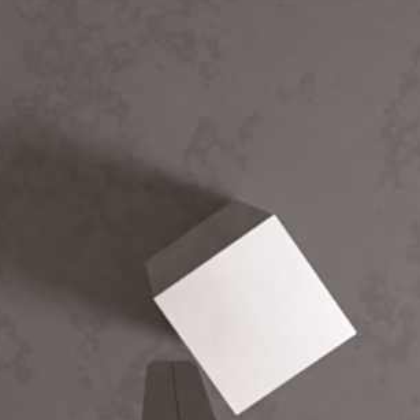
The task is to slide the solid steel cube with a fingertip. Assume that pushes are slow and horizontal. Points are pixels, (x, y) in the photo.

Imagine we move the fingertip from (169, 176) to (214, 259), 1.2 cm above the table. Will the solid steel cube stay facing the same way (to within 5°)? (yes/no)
yes
